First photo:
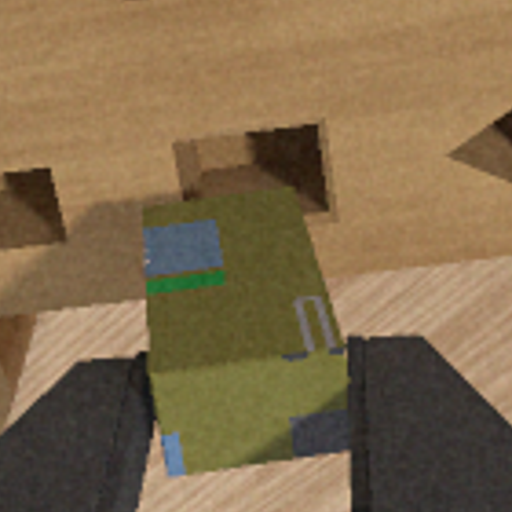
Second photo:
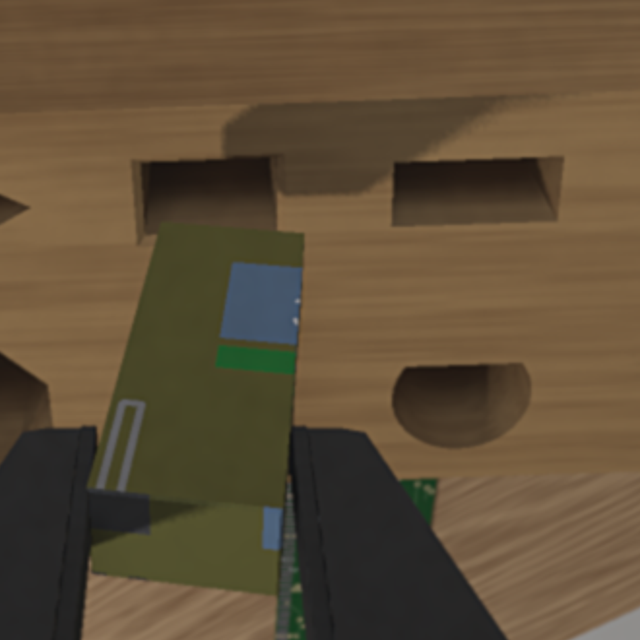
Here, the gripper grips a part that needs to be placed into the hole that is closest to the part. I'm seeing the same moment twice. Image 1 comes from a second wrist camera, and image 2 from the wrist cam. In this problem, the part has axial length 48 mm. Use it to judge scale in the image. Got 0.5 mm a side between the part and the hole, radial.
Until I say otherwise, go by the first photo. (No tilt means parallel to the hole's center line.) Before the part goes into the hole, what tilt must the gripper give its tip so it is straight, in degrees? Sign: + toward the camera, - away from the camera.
+3°

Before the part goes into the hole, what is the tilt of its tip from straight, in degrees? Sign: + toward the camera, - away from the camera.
-3°

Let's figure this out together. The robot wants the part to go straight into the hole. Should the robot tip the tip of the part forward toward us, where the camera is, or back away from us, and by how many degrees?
Forward toward us, 3 degrees.

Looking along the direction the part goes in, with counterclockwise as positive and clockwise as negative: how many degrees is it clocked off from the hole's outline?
-2°

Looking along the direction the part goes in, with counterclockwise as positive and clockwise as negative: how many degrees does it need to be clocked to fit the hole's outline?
2°

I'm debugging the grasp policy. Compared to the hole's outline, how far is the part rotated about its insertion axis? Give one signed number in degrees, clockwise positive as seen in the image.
2°

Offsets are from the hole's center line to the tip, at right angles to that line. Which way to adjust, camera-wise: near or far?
Near.

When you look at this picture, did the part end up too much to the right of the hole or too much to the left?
left

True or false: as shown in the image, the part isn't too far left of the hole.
False

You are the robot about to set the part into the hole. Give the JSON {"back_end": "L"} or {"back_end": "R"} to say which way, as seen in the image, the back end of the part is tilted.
{"back_end": "R"}
